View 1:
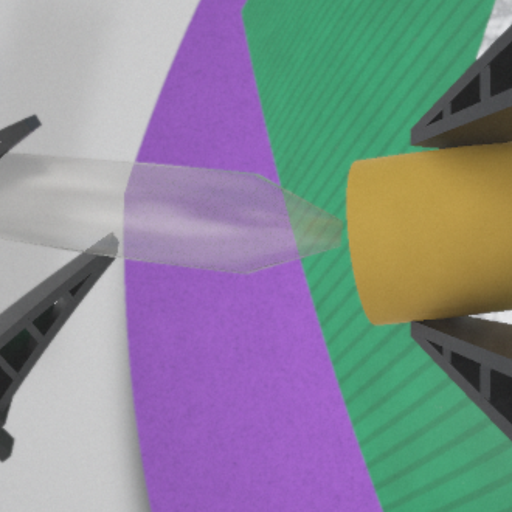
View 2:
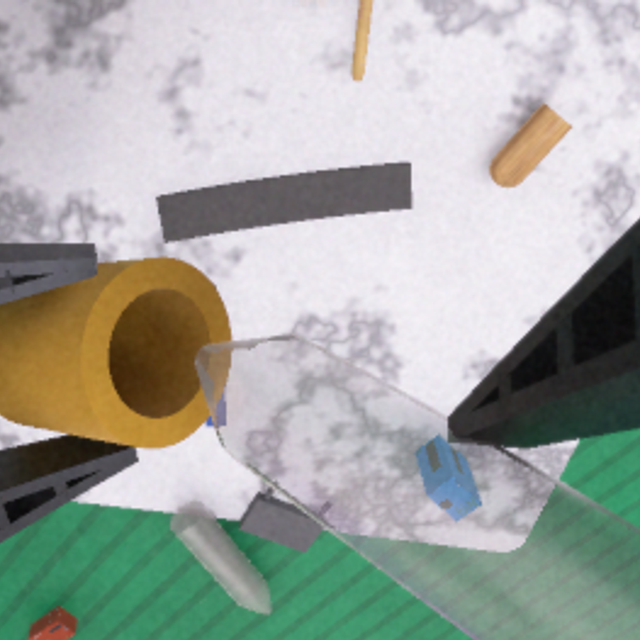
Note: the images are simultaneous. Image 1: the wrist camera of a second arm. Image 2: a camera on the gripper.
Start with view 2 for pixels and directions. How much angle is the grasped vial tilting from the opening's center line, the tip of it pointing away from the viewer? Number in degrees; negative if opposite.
6
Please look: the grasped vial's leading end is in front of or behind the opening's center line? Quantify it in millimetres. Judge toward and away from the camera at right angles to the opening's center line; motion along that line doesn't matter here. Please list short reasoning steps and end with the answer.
View 2: tip at [208, 358], opening at [161, 353]
View 1: tip at [341, 233], opening at [367, 242]
Let g be the gap along the axis, d the offset away from view 2's camera, and s the offset downward in view 2
s ≈ 0.4 mm
In view 2 it looks 8.8 mm out along the axis: 0.61 g + 0.79 d = 8.8
In view 1 it looks 5.8 mm out along the axis: 0.98 g - 0.17 d + 0.08 s = 5.8
Solving: g = 6.9 mm, d = 5.8 mm
=> Behind, 5.8 mm
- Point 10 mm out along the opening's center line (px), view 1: [324, 248]
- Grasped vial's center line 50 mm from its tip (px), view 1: [140, 211]
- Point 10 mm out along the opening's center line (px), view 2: [195, 355]
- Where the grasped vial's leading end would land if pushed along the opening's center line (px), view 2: [185, 357]
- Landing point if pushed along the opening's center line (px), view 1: [370, 230]
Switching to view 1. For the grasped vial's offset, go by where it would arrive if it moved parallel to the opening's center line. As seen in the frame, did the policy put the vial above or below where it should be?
Above
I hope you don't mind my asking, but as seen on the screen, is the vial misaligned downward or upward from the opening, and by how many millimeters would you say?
Upward, 2.8 mm
